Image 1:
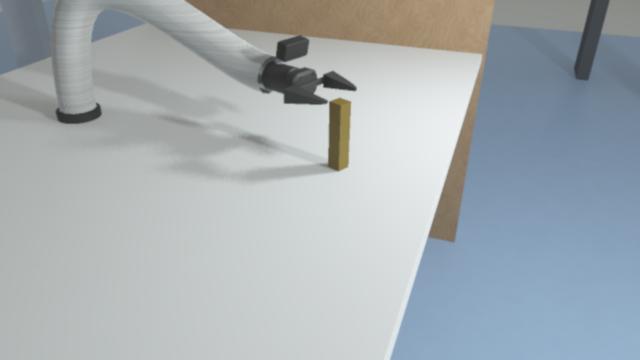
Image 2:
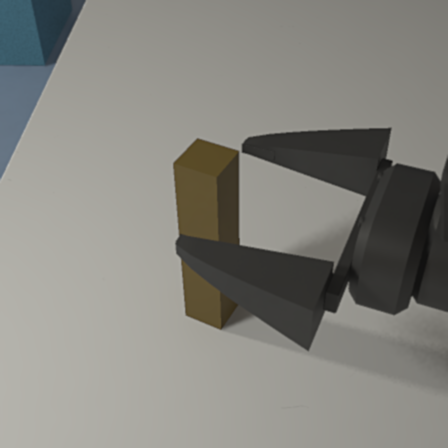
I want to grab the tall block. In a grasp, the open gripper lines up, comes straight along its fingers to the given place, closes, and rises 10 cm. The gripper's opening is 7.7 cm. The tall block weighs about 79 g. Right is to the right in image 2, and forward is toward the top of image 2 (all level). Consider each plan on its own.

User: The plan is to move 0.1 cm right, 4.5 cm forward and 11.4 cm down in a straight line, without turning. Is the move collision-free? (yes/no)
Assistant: no

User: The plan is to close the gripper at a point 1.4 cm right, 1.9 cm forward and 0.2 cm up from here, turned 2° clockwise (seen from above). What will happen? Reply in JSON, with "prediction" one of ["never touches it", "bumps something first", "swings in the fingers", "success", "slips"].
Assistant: {"prediction": "never touches it"}

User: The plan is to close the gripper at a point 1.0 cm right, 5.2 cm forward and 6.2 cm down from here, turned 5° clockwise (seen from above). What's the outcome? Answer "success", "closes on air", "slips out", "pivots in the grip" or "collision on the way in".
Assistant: collision on the way in

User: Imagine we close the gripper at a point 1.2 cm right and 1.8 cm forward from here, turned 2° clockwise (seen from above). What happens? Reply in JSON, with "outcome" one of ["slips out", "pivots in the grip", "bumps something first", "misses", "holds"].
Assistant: {"outcome": "misses"}

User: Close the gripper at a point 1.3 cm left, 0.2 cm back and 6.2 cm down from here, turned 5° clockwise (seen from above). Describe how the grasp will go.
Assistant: A finger hits the tall block on the way in.

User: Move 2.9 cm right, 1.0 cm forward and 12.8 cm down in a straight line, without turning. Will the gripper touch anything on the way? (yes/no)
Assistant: yes

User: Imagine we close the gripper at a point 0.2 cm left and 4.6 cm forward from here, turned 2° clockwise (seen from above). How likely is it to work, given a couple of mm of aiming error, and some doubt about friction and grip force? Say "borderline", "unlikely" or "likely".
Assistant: likely
